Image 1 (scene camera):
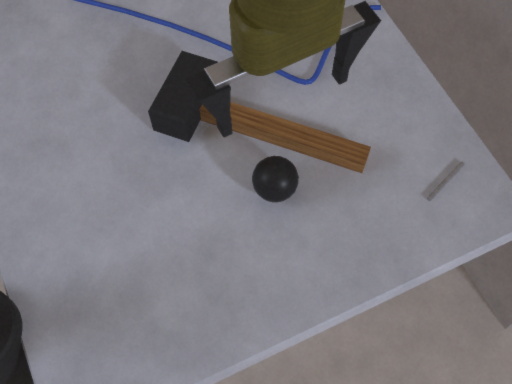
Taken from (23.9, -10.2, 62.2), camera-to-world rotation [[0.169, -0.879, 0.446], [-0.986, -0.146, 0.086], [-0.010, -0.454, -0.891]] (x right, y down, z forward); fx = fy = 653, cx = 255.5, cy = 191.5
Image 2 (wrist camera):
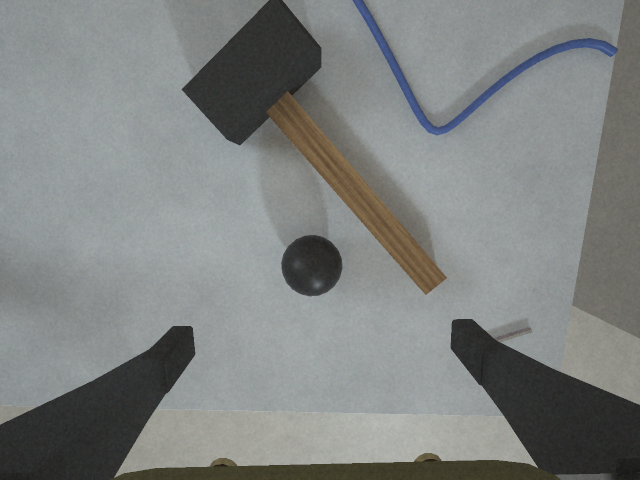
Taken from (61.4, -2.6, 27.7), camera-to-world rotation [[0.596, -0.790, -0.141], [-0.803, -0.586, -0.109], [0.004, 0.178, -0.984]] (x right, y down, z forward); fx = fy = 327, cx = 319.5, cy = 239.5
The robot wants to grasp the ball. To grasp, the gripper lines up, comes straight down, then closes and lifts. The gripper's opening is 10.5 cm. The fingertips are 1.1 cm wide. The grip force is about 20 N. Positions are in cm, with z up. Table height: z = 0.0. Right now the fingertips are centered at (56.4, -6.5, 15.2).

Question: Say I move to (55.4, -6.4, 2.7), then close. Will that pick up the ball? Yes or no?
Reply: Yes

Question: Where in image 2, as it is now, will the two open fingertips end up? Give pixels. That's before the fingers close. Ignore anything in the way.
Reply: (246, 272) and (379, 269)

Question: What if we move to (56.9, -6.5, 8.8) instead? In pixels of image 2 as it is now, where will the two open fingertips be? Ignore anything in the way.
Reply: (239, 282) and (414, 277)

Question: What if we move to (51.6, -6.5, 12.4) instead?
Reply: (164, 383) and (367, 379)

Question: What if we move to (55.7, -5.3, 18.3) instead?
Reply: (111, 382) and (446, 373)

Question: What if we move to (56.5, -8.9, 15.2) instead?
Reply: (243, 369) and (495, 363)
